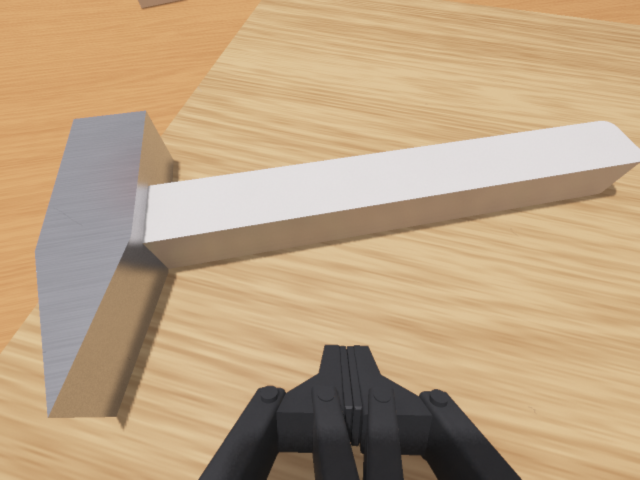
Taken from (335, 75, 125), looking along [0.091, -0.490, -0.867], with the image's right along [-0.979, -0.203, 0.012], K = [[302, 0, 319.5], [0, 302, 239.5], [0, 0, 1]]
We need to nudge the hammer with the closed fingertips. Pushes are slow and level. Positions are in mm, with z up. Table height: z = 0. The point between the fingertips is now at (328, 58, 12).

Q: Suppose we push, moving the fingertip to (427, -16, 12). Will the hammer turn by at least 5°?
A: Yes

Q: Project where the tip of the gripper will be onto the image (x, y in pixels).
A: (173, 163)
